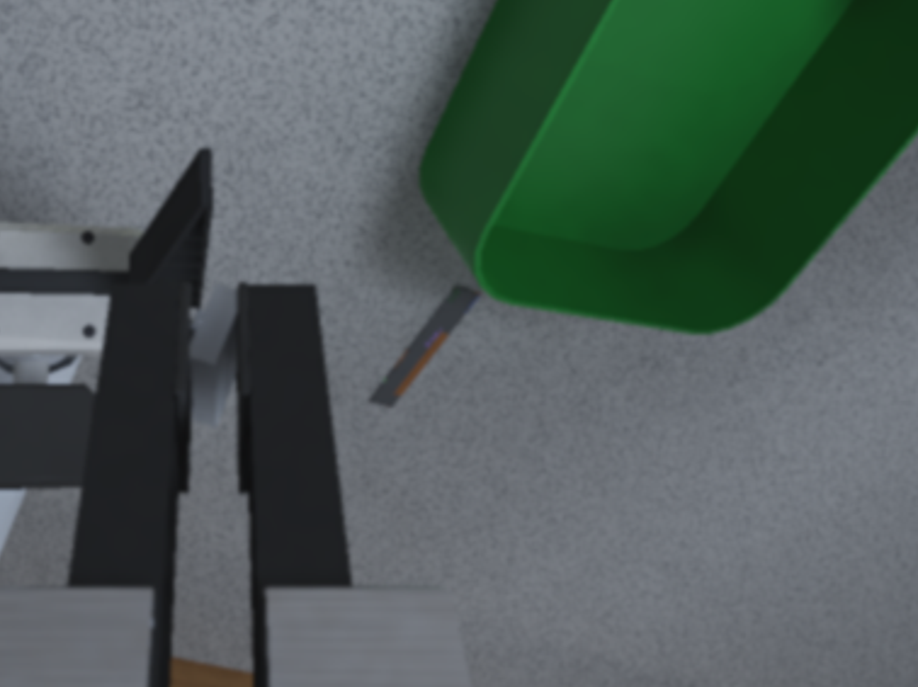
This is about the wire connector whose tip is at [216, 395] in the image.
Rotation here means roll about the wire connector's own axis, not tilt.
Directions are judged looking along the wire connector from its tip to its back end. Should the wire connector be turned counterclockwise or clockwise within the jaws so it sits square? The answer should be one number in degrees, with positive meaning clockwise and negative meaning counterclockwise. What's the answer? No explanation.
19
